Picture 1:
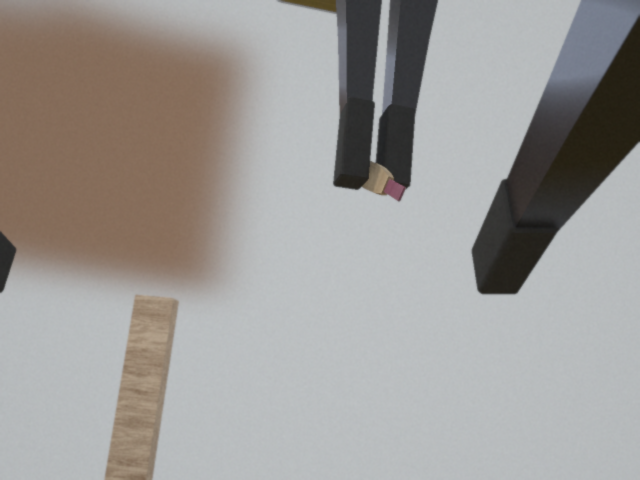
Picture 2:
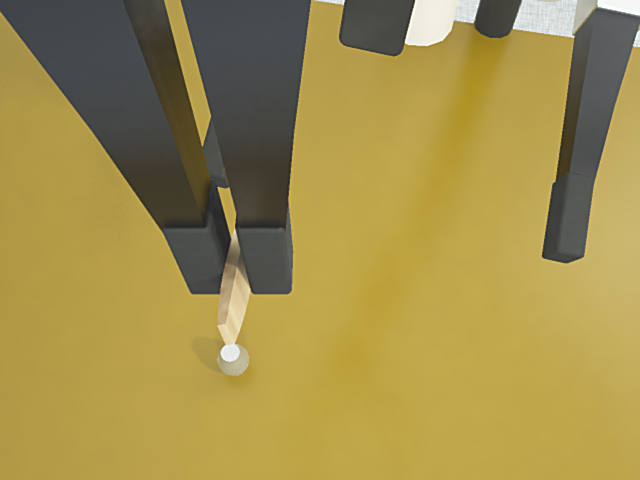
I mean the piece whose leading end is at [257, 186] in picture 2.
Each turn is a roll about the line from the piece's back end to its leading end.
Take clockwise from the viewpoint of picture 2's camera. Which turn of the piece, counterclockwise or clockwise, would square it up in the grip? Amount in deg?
clockwise, 13 degrees
